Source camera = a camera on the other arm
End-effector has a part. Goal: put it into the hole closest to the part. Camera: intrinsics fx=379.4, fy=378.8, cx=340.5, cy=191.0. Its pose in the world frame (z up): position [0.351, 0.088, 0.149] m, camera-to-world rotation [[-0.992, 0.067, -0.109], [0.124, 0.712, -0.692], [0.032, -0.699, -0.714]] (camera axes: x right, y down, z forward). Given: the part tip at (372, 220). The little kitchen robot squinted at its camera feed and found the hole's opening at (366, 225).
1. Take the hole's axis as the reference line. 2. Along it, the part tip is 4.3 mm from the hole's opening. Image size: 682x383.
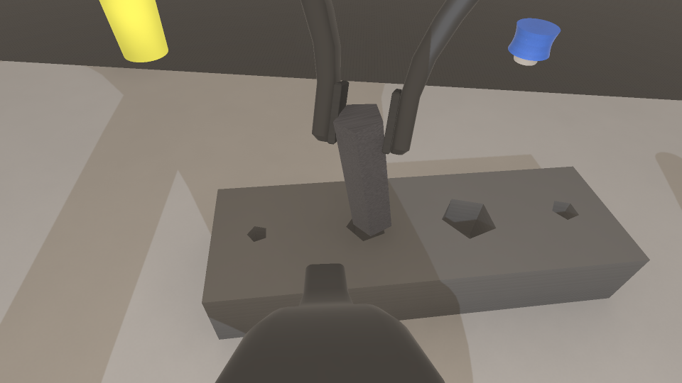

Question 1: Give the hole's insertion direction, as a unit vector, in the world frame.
[0.00, 0.00, -1.00]

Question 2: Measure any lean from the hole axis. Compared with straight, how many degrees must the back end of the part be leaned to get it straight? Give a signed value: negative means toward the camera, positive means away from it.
+2°

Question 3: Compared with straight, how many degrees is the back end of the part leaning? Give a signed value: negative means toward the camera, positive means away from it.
-2°

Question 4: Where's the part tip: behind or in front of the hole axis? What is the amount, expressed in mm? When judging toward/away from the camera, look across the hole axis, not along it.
in front, 0.5 mm

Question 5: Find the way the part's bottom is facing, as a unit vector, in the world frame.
[-0.18, 0.01, -0.98]

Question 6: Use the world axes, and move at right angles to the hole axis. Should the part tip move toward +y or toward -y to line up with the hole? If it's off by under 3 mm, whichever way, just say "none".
none

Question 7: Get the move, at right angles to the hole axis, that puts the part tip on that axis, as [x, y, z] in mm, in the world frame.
[2.1, -1.1, 0.0]

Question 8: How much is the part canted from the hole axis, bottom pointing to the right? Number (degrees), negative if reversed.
10

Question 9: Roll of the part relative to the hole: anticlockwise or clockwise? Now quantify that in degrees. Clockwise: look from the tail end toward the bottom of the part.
anticlockwise, 1 degree

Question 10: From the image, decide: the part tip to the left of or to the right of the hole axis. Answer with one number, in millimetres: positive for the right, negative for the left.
2.4

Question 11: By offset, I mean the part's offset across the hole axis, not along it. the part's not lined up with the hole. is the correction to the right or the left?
to the left
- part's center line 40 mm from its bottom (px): (362, 141)
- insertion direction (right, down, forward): [-0.03, 0.70, 0.71]
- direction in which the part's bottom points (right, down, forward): [0.14, 0.68, 0.72]
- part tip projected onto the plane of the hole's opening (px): (371, 227)
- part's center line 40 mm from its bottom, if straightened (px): (384, 139)
